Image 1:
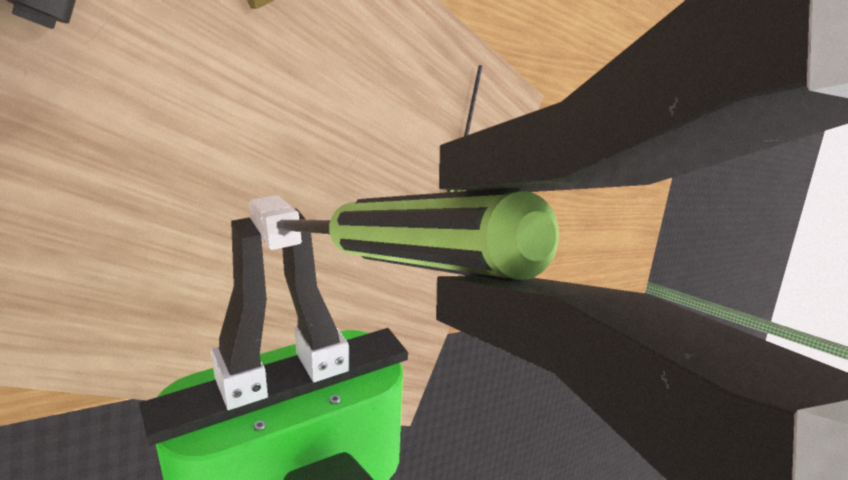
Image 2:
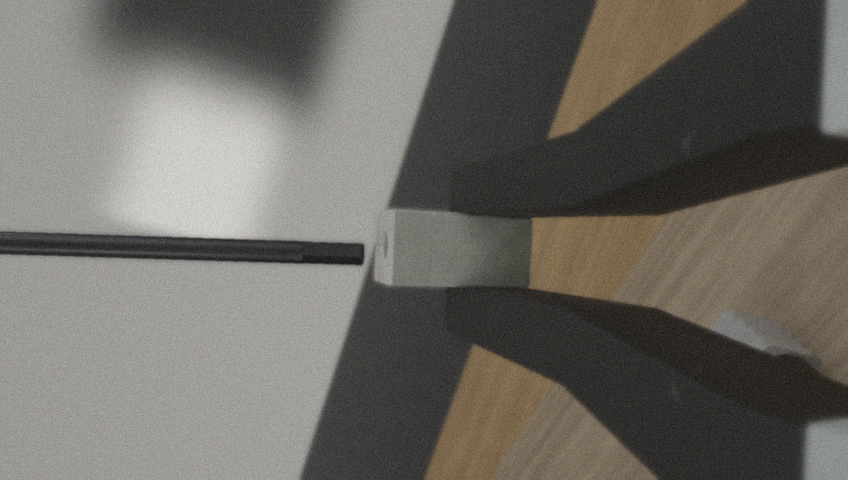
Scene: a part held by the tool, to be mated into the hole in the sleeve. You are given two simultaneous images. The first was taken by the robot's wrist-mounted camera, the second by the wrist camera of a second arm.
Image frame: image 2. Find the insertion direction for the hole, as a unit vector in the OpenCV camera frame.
[0.95, 0.05, 0.30]
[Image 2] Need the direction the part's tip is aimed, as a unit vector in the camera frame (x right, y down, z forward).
[1.00, 0.03, 0.01]
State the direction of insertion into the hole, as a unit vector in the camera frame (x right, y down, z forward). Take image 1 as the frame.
[-0.50, -0.31, 0.81]
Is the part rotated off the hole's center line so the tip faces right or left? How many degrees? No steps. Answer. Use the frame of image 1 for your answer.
Right, 1°
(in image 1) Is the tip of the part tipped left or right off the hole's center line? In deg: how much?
Right, 1°
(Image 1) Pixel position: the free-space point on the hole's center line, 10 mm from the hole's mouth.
(293, 239)
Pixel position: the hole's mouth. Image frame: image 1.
(284, 230)
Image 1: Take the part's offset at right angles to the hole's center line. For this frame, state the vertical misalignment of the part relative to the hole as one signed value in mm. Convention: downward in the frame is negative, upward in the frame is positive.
+3.2 mm
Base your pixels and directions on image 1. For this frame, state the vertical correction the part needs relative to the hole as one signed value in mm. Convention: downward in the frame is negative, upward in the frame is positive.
-3.2 mm
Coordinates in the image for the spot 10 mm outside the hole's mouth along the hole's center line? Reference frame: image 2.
(323, 243)
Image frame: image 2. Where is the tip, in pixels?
(364, 254)
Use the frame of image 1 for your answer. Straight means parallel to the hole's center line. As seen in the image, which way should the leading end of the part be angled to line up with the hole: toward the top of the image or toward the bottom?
top
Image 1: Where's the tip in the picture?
(281, 225)
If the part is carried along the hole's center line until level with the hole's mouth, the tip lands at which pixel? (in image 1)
(279, 222)
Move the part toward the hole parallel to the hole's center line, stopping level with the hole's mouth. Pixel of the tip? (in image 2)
(378, 254)
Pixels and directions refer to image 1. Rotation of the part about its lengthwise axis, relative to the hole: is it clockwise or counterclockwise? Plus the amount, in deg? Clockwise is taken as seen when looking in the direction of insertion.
Clockwise, 12°
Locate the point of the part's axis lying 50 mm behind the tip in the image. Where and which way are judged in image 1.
(324, 226)
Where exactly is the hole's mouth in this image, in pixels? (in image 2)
(383, 246)
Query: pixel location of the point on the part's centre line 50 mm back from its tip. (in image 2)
(66, 244)
